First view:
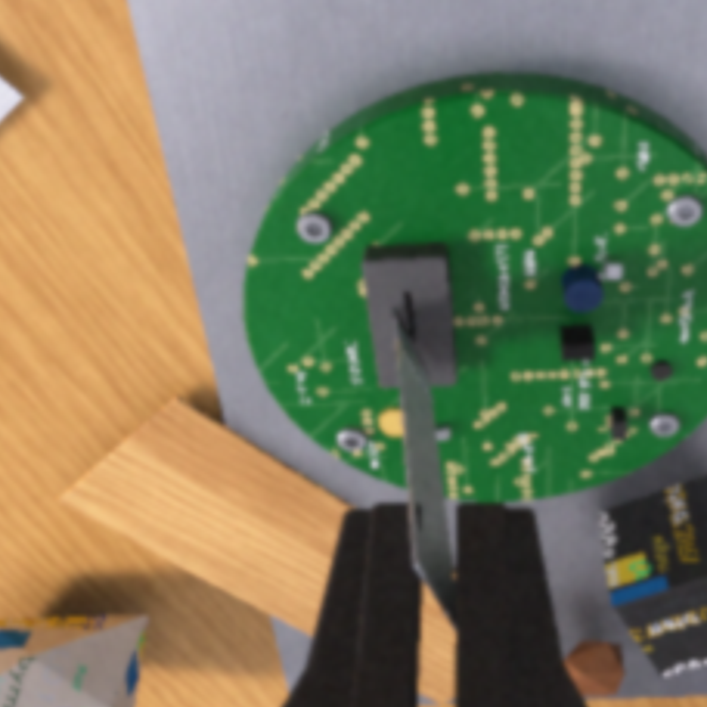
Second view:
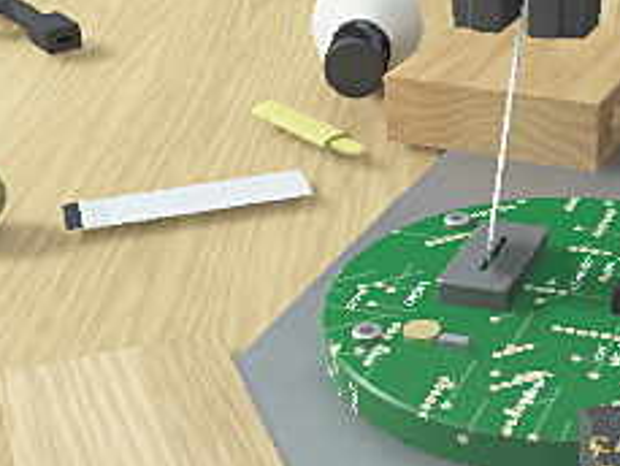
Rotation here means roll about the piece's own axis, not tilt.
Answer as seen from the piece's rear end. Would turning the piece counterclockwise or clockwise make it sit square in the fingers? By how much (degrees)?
22 degrees clockwise
